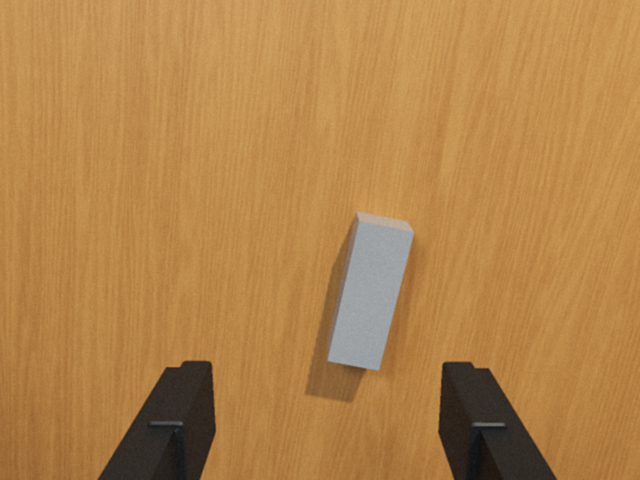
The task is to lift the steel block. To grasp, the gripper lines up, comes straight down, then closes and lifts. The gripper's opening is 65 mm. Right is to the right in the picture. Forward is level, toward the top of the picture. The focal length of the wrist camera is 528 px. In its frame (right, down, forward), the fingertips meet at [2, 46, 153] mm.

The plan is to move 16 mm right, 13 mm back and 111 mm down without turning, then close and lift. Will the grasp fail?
Yes

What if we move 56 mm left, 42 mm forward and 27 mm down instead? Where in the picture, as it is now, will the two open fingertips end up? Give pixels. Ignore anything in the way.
[49, 234] and [252, 234]

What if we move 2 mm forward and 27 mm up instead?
[190, 451] and [464, 452]

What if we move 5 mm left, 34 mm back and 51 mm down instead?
[233, 403] and [396, 403]

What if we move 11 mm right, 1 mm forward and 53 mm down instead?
[271, 322] and [440, 323]

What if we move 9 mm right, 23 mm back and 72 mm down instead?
[271, 356] and [422, 356]

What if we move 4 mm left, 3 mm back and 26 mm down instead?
[218, 362] and [410, 363]

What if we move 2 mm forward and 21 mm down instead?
[227, 357] and [426, 358]

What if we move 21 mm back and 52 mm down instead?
[244, 374] and [409, 374]
